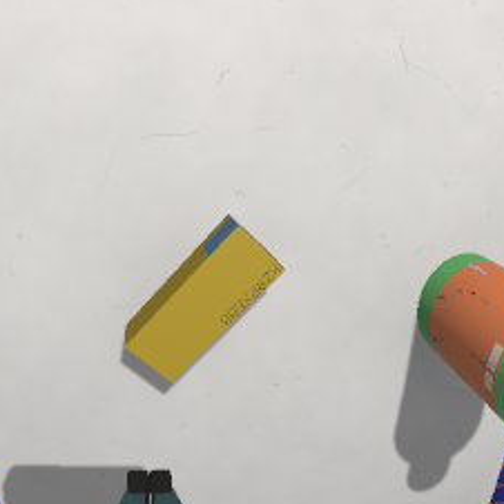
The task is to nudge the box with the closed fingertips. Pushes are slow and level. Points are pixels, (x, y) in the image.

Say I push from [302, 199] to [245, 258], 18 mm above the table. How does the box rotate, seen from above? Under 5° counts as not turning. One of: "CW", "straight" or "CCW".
straight
